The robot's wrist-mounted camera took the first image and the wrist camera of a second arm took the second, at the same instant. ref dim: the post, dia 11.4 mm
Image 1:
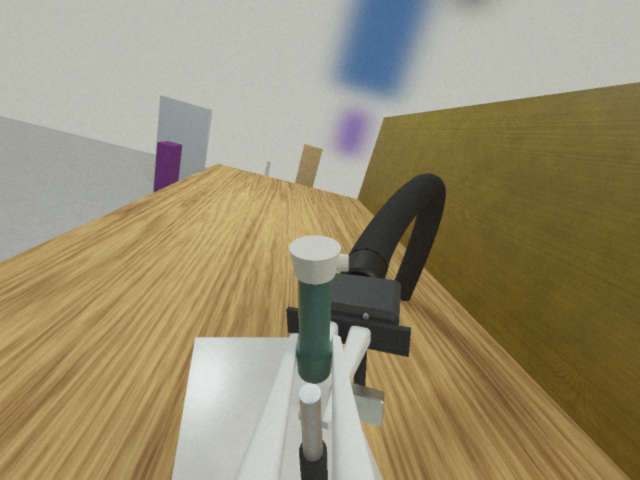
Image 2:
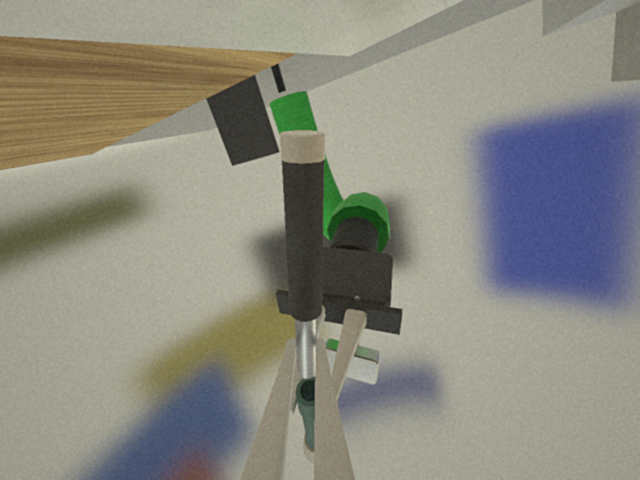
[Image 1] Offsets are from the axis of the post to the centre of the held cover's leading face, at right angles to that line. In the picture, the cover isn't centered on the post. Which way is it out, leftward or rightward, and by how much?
Rightward, 2.8 mm
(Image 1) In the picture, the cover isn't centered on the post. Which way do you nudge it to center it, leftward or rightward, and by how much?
Leftward, 2.8 mm
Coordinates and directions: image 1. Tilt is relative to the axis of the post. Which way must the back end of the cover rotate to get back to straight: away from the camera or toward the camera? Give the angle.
Away from the camera, 6°
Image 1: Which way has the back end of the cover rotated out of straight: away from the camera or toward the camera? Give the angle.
Toward the camera, 6°
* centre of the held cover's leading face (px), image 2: (310, 390)
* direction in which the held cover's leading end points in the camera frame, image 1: [-0.01, 0.91, 0.41]
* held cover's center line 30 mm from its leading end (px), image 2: (313, 416)
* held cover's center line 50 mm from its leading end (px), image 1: (314, 288)
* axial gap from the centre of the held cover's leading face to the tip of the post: 14.3 mm
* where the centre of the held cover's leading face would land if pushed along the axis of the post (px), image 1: (315, 389)
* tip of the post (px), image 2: (306, 369)
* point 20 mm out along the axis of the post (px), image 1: (308, 363)
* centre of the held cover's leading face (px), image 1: (314, 368)
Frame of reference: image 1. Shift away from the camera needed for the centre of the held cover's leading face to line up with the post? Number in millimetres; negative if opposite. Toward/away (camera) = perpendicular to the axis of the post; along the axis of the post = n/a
-2.1
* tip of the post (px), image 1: (309, 393)
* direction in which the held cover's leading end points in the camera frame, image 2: [-0.07, -0.87, -0.49]
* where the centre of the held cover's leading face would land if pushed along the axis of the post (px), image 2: (310, 374)
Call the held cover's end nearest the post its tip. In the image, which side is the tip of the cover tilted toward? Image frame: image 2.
Left
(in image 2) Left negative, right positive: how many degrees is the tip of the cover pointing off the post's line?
-4°
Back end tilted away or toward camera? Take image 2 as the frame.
away
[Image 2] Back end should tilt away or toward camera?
toward
